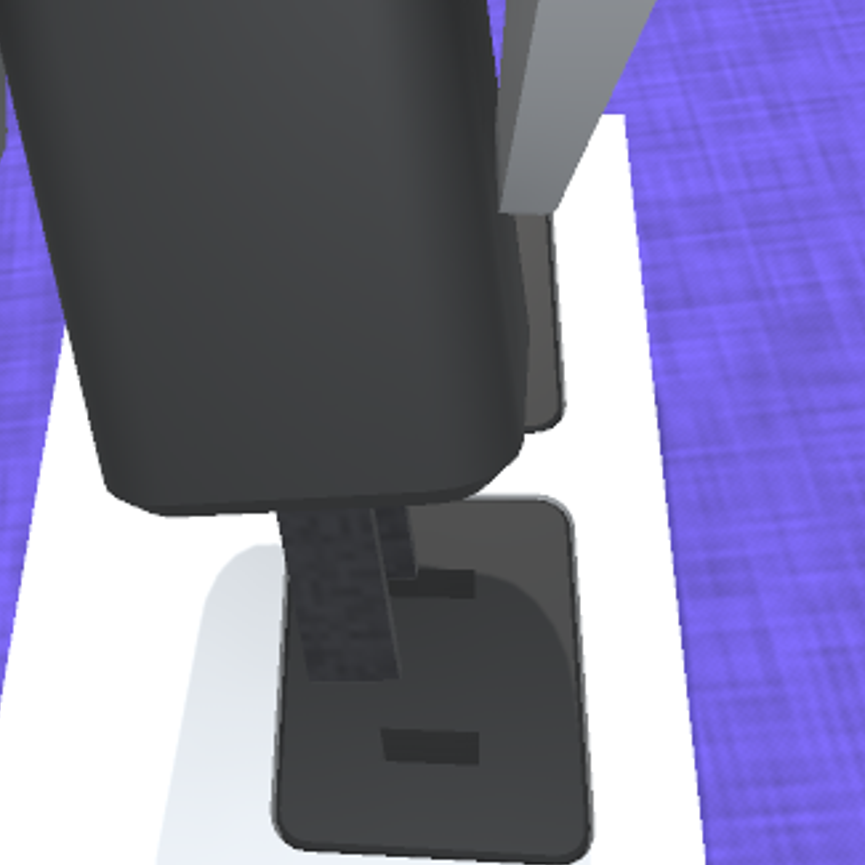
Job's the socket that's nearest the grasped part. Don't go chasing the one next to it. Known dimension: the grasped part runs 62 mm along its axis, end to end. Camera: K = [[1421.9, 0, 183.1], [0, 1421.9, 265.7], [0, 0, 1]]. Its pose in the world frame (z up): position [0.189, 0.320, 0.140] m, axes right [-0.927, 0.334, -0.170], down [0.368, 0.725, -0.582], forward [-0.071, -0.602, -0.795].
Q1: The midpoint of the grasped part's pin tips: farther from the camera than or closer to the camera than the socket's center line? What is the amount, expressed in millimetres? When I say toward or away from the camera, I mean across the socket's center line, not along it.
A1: 1 mm farther
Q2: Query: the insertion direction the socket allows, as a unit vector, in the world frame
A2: [0.00, 0.00, -1.00]
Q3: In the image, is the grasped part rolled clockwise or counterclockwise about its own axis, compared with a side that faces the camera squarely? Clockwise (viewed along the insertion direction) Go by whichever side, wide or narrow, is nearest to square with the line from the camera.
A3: clockwise
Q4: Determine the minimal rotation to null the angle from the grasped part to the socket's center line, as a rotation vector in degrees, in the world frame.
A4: [-34, 9, 0]
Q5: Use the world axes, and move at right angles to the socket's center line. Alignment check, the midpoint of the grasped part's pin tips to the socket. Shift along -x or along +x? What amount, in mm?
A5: 4 mm -x
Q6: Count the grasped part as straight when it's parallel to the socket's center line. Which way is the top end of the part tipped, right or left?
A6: It's tipped left.
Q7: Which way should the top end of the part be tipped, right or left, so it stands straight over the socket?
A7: It should be tipped right.
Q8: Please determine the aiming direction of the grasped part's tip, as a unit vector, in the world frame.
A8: [0.14, 0.55, -0.82]
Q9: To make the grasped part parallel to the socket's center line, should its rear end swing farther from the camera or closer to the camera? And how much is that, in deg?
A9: 35° closer
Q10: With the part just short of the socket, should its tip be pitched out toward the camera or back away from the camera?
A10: Back away from the camera
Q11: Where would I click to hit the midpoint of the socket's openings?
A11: [428, 662]
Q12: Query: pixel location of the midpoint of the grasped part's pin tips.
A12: [367, 625]
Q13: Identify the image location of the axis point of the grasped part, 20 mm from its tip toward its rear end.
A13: [323, 379]
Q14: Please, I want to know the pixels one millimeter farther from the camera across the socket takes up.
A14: 12.9
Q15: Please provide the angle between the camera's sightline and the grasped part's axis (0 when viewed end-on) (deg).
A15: 57
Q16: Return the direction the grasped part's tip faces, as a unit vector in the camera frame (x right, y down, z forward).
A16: [0.19, 0.93, 0.31]
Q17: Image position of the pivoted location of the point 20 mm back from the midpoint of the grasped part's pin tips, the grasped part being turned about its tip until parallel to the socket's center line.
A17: [346, 503]
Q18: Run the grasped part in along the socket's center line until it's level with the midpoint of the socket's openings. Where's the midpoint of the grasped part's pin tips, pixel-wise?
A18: [372, 652]
